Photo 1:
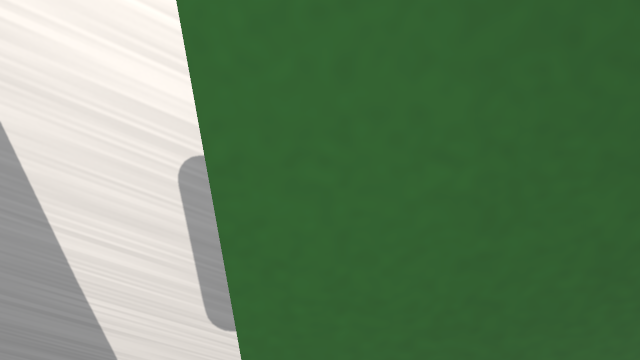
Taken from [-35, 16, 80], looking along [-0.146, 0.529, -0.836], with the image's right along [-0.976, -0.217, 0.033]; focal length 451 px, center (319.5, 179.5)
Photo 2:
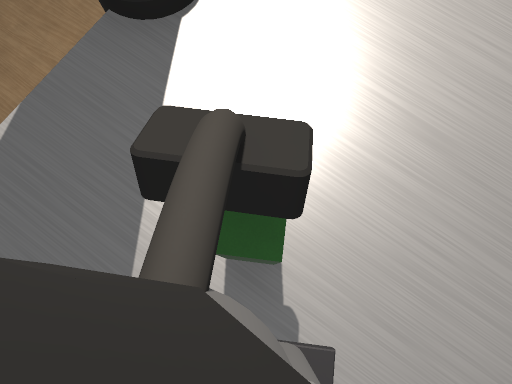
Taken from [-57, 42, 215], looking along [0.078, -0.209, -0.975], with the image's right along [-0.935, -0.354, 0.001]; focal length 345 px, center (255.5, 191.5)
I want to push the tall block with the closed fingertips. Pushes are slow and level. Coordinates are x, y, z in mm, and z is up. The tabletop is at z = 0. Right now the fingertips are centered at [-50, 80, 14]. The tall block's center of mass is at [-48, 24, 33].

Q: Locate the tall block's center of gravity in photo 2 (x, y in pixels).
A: [252, 230]
